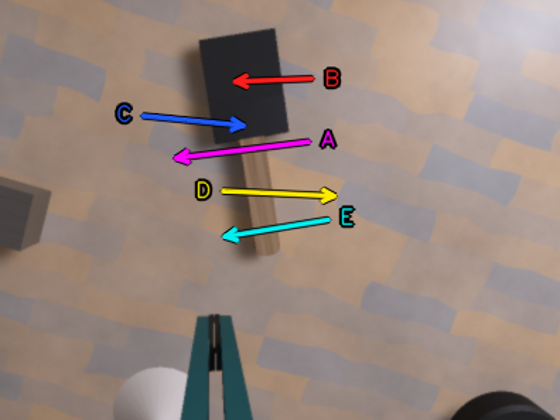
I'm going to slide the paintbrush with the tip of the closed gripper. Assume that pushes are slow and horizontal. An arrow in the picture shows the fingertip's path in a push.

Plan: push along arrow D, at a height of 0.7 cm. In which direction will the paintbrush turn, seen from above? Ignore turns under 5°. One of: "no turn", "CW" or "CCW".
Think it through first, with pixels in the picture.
The push goes from [223, 191] to [334, 196].
In the picture, it goes mostly right.
The center of mass is at [249, 127].
The push's line passes below the center of mass.
Pushing right, below the center of mass, turns it counterclockwise.
Answer: CCW
